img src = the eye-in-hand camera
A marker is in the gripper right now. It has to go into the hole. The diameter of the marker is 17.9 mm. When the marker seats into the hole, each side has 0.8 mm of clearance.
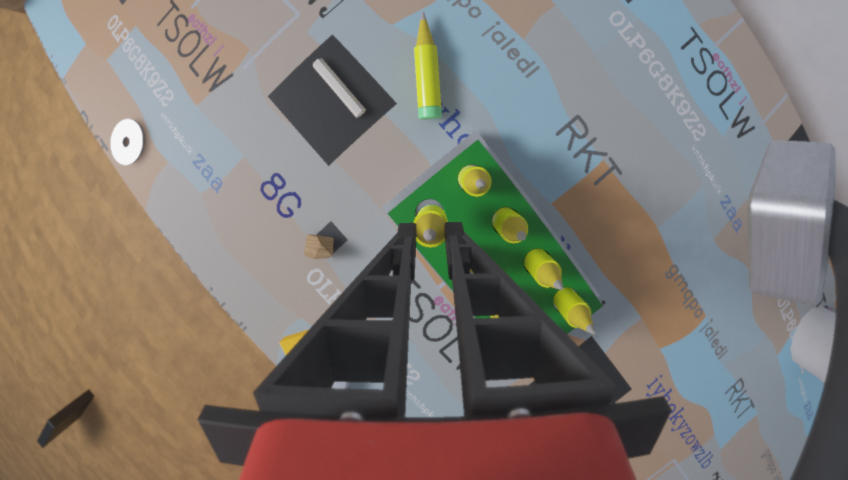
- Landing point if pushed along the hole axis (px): [432, 213]
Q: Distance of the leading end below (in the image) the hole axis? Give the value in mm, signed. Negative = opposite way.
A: -0.4
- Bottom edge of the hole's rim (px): [429, 228]
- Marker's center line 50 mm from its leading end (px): [430, 227]
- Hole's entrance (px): [429, 213]
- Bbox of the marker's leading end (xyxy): [419, 206, 444, 231]
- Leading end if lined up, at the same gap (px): [429, 219]
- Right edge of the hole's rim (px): [444, 213]
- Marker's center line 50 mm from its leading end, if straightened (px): [430, 232]
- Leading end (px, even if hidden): [431, 218]
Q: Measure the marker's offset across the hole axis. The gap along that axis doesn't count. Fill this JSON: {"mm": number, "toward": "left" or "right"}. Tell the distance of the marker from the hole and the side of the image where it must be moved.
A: {"mm": 1.8, "toward": "left"}
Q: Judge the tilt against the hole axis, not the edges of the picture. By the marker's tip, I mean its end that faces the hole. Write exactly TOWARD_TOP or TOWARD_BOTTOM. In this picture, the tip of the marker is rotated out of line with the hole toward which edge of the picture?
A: TOWARD_BOTTOM
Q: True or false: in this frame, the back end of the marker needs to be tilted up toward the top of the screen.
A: False
